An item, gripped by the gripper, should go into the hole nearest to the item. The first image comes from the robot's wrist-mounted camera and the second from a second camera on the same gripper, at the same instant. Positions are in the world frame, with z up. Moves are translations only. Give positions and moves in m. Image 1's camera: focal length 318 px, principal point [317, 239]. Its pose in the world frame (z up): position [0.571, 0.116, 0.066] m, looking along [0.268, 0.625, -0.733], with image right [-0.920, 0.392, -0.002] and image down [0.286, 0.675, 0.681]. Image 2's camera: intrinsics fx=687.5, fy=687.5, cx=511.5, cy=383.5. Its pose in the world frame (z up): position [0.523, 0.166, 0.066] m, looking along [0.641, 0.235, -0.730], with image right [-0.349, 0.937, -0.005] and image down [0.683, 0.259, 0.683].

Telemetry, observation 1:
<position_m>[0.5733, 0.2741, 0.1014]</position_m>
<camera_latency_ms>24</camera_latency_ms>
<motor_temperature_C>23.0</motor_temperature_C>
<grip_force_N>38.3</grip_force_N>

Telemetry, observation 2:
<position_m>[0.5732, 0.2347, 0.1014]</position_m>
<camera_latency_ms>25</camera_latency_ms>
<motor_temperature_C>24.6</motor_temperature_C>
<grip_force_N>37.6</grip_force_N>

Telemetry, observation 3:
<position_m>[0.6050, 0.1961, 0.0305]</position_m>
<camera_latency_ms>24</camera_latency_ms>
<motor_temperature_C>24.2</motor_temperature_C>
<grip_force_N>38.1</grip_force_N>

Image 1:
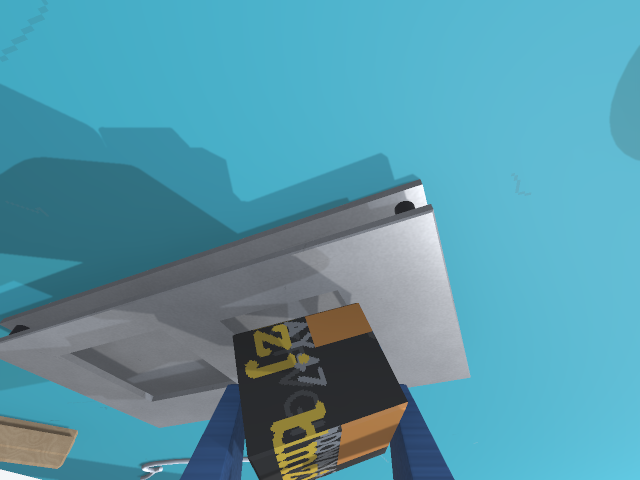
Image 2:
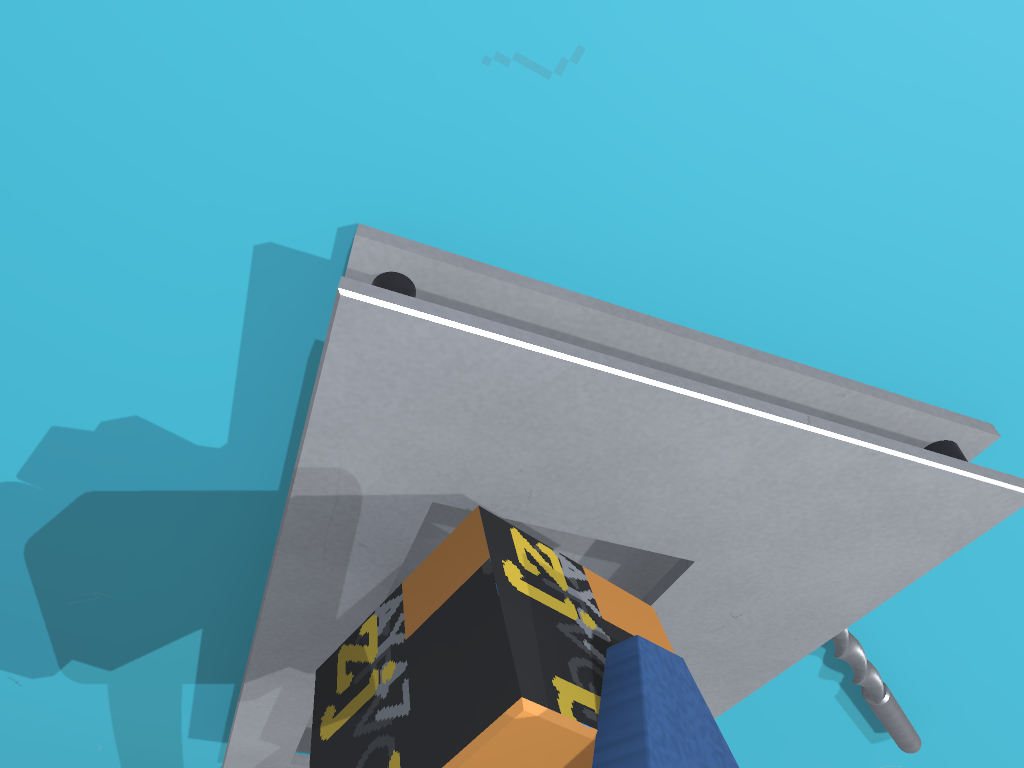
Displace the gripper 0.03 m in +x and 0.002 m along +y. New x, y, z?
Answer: [0.6350, 0.1981, 0.0305]

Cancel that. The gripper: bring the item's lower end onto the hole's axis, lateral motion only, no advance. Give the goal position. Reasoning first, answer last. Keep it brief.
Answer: Now at [0.6050, 0.1961, 0.0305]
Move by [0.0016, 0.0051, 0.0000]
x: 0.6050 + 0.0016 = 0.6066
y: 0.1961 + 0.0051 = 0.2012
z: 0.0305 + 0.0000 = 0.0305
Answer: [0.6066, 0.2012, 0.0305]
